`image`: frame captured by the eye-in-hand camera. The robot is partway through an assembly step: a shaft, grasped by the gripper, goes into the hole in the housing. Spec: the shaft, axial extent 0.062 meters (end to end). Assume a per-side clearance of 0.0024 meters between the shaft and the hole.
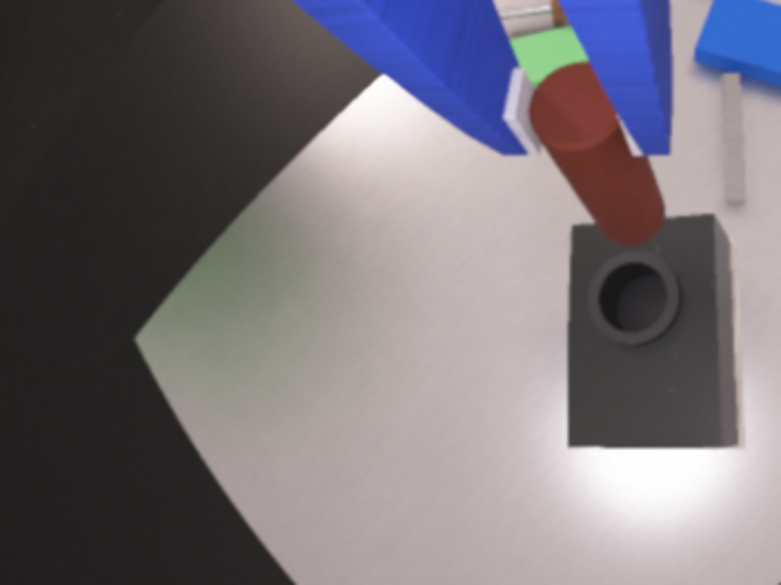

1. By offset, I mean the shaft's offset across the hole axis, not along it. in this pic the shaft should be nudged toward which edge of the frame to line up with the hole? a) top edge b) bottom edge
b
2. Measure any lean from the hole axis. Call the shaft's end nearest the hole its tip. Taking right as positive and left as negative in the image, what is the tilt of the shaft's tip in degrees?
-7.7°
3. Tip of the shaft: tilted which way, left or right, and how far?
7.7° to the left
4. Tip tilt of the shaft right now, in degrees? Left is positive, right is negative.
+7.7°
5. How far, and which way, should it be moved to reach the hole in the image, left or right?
12 mm left
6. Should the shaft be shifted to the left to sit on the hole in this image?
Yes
